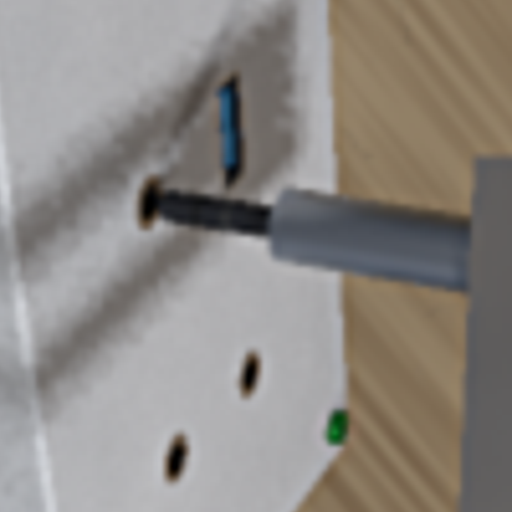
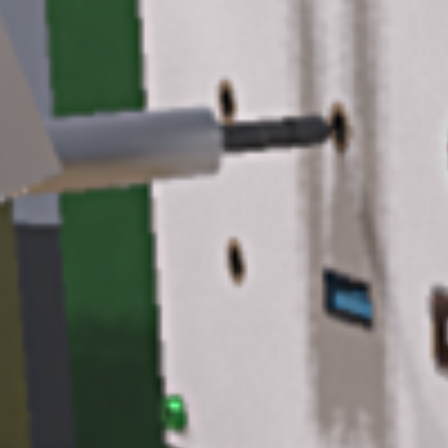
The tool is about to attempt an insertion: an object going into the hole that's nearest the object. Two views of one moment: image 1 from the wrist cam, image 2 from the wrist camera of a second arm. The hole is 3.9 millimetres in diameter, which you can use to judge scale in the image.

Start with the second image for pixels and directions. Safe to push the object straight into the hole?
Yes. It's lined up and straight, so slide it straight in.
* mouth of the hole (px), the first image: (149, 203)
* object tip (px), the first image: (162, 204)
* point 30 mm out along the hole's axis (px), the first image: (415, 245)
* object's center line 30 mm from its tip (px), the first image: (431, 248)
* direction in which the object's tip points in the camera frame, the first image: [-0.95, -0.15, 0.28]
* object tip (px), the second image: (326, 129)
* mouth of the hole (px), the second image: (339, 127)
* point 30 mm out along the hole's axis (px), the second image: (83, 151)
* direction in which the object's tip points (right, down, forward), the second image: [0.87, -0.14, 0.48]
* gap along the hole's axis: 1.6 mm
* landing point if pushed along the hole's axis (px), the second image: (339, 128)
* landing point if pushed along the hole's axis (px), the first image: (149, 202)
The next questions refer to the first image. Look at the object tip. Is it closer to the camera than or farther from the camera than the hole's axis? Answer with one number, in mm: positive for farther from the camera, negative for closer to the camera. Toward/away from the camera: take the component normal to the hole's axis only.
0.1
